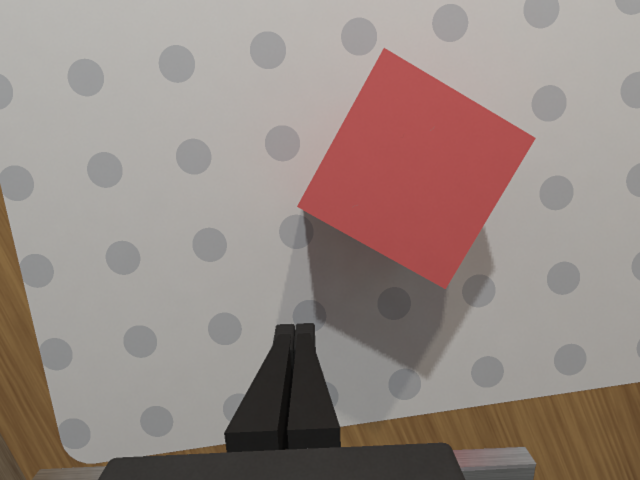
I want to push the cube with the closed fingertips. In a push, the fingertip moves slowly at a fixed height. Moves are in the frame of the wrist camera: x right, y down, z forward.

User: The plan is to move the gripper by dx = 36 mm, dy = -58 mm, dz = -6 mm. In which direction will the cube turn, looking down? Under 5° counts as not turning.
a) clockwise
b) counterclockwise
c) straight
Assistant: c
